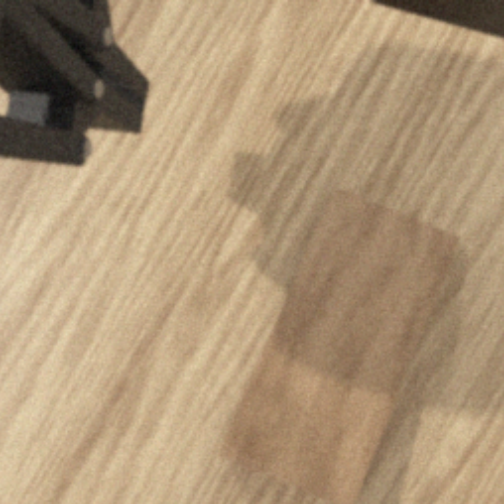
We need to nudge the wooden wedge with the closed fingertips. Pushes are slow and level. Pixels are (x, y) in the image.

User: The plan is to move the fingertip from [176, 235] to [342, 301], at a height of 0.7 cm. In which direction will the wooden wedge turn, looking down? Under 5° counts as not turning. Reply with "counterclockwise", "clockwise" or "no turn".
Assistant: clockwise

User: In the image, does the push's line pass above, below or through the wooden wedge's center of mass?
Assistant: Above it

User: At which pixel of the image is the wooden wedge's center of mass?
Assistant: [329, 378]

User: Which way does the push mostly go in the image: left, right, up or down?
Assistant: right
